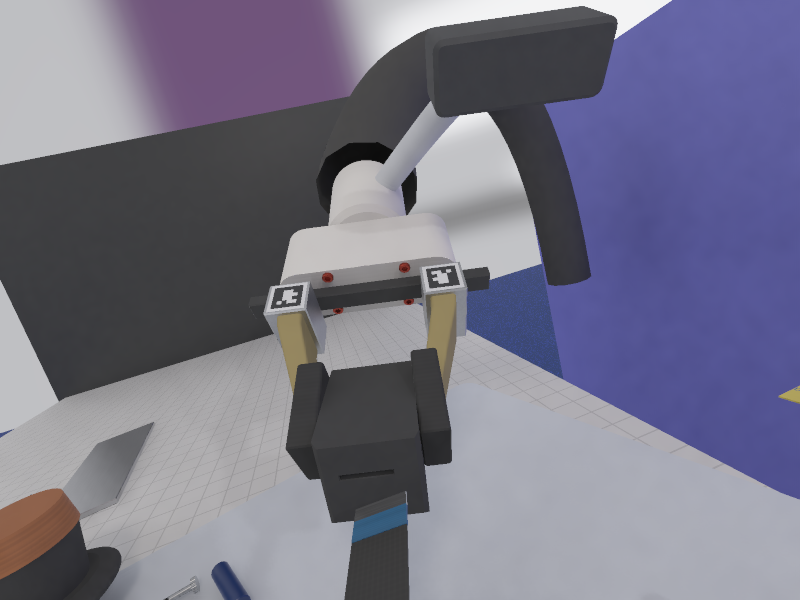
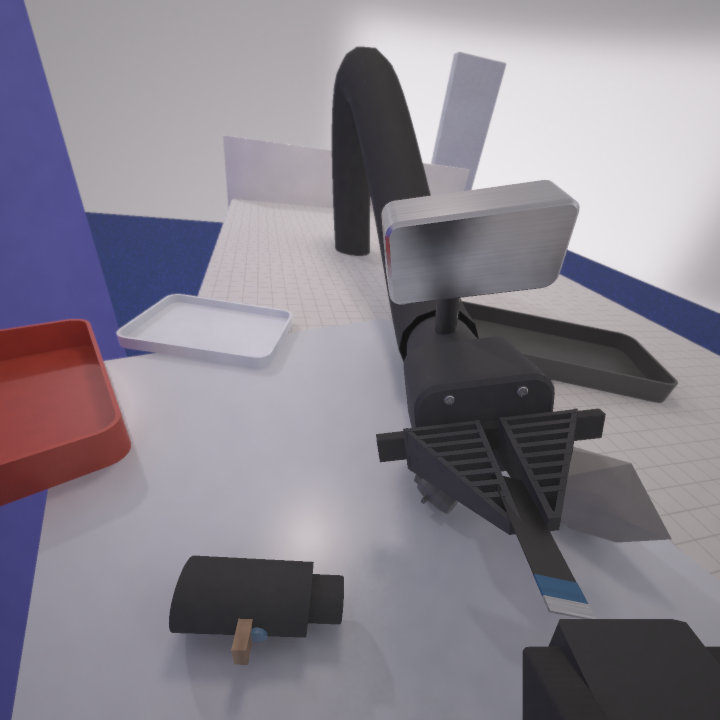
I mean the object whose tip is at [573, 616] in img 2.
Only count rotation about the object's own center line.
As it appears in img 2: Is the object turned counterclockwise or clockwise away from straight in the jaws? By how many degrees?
26° clockwise
